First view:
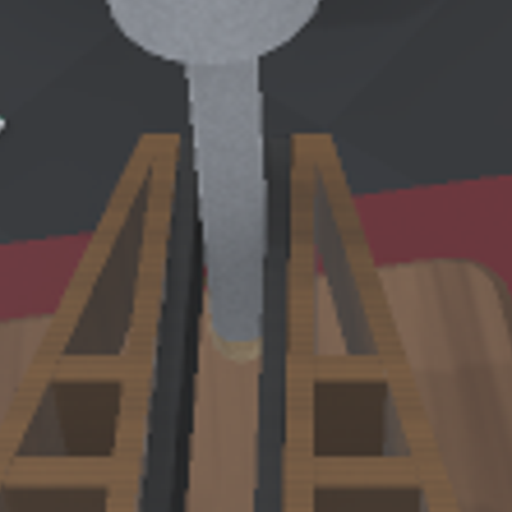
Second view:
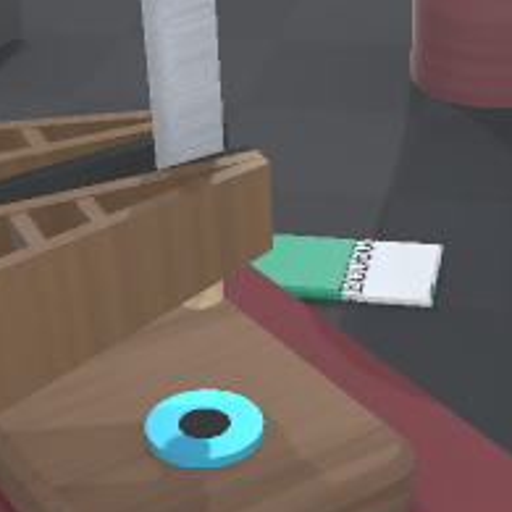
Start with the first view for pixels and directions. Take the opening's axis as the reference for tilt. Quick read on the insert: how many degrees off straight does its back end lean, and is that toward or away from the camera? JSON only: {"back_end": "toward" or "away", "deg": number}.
{"back_end": "toward", "deg": 2}
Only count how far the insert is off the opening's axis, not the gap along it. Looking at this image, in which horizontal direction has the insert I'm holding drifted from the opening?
To the left.
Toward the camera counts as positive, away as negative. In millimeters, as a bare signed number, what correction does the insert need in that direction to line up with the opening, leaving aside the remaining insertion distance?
5.0
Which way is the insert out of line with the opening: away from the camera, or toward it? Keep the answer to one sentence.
It is out of line away from the camera.
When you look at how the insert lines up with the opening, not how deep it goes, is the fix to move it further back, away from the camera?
No
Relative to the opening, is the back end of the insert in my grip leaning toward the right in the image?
Yes
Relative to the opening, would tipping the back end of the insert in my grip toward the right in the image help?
No
